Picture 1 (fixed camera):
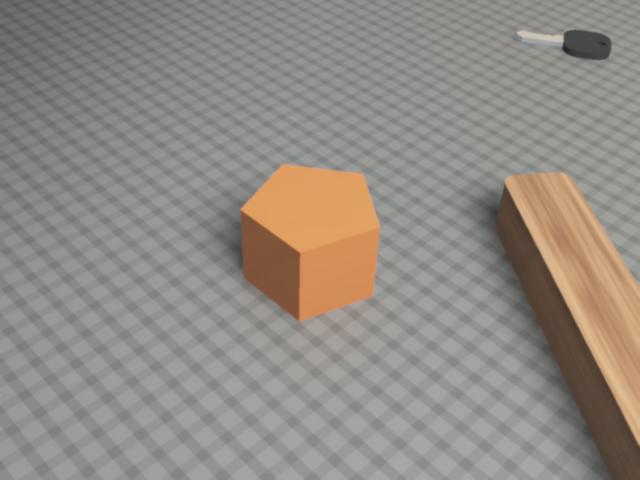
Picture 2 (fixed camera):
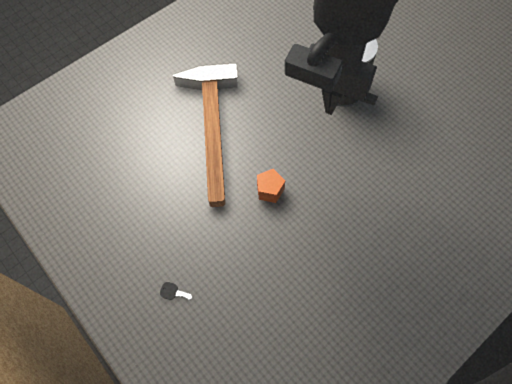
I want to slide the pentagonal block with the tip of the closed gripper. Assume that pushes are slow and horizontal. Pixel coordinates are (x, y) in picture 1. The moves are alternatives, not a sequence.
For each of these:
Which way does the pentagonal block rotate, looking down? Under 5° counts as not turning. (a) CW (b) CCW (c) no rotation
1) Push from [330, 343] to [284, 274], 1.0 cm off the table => a
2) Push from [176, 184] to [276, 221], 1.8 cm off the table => c
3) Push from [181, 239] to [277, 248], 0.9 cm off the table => c
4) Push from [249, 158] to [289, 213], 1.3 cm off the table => c
